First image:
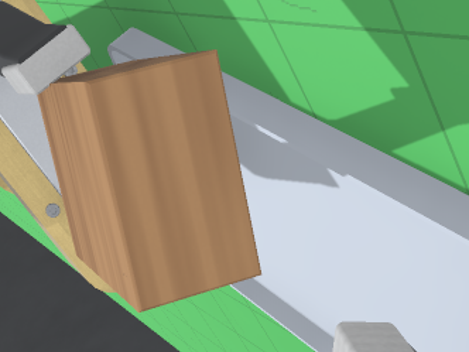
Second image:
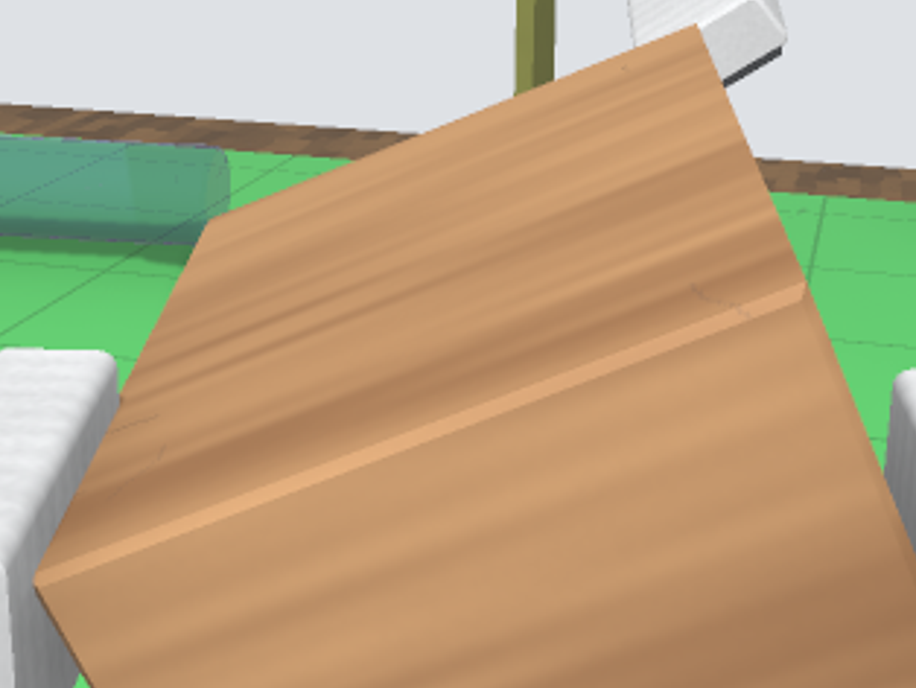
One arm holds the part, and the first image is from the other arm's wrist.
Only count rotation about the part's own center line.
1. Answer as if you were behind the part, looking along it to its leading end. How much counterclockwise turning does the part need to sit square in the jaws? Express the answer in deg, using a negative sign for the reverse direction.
-24

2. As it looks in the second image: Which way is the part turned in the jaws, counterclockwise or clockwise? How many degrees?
24° counterclockwise

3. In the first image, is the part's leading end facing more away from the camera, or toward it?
toward

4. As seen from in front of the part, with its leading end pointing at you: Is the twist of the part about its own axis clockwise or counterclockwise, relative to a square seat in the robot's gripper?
clockwise

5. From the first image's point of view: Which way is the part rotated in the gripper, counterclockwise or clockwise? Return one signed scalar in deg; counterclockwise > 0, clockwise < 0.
-24
